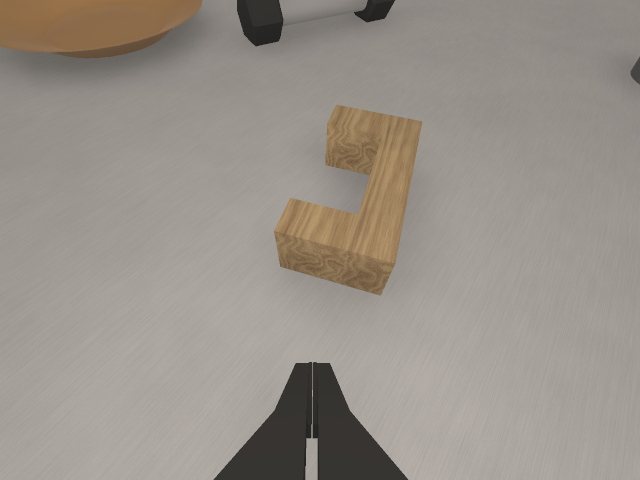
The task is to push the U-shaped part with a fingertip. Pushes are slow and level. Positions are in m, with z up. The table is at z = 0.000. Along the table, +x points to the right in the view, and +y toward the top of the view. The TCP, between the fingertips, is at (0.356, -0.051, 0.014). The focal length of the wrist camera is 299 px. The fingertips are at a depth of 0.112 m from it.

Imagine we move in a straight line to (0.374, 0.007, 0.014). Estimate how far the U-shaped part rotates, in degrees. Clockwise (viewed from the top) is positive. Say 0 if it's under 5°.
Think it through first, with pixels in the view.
The push goes from (312, 368) to (351, 240).
In the view, it goes mostly up.
The center of mass is at (366, 191).
The push's line passes through the center of mass.
Pushing up, through the center of mass, slides it with almost no turn.
Answer: 0

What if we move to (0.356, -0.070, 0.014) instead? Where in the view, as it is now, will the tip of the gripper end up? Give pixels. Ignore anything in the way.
(312, 428)
